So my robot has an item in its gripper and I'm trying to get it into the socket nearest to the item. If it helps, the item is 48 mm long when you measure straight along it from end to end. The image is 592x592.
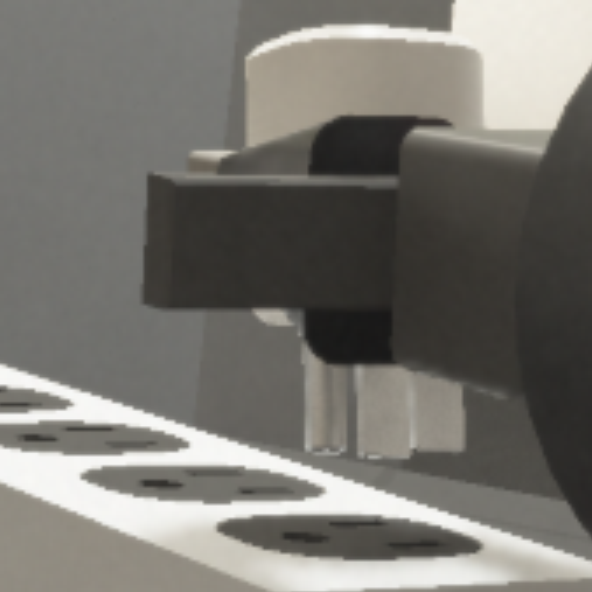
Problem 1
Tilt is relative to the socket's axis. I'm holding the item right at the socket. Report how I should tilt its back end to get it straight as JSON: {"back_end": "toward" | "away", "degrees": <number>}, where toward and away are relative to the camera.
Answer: {"back_end": "toward", "degrees": 13}

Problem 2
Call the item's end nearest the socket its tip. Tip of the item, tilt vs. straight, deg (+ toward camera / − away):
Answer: 13°

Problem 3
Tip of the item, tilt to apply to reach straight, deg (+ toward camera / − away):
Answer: -13°

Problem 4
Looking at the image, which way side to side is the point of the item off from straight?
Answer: Right

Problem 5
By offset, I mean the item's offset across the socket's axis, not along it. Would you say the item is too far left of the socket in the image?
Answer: No

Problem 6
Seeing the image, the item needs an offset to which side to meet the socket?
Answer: The left

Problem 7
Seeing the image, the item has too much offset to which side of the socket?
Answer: The right
